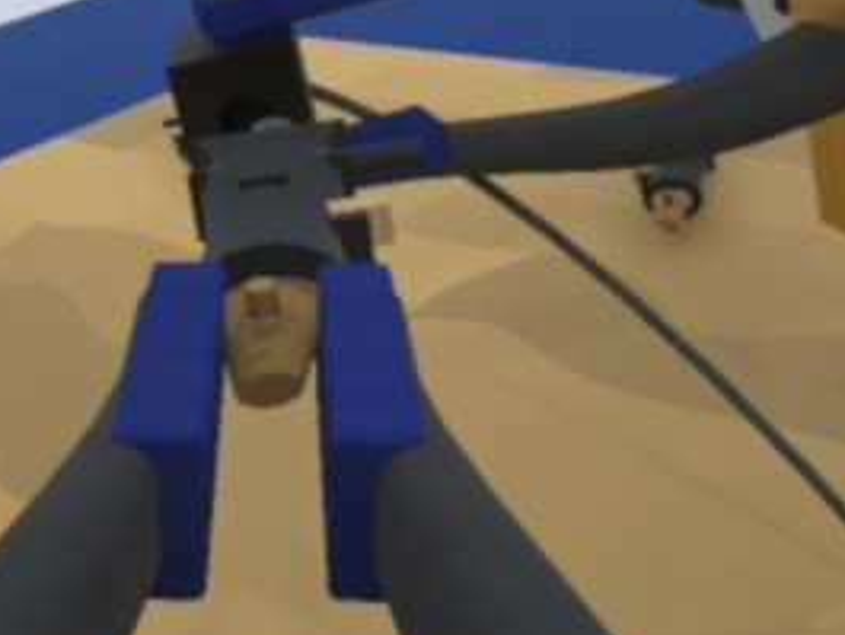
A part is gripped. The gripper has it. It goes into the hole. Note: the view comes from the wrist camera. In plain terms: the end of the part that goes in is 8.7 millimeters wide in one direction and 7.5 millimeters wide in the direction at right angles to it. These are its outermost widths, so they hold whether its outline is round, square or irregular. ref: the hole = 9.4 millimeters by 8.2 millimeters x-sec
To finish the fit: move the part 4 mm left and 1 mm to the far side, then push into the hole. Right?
Not yet. Roll the part 4 degrees counterclockwise, as seen from its tail end. Then make that move, and slide it straight in.
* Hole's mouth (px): (245, 122)
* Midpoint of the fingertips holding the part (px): (270, 326)
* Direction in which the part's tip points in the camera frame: [-0.01, -0.22, 0.98]
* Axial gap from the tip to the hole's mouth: 11 mm
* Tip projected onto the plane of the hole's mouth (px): (273, 118)
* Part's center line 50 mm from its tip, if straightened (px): (275, 289)
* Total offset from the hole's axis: 4 mm
